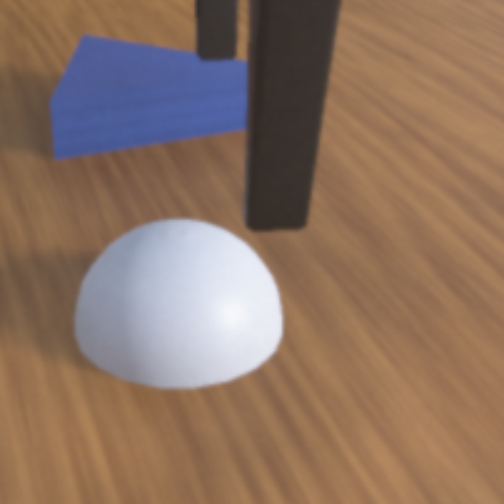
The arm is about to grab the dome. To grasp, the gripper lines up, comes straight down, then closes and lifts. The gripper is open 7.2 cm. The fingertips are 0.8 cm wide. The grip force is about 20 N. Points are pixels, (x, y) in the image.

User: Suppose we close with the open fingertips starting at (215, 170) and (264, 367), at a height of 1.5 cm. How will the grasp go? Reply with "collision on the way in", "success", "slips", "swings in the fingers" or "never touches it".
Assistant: slips
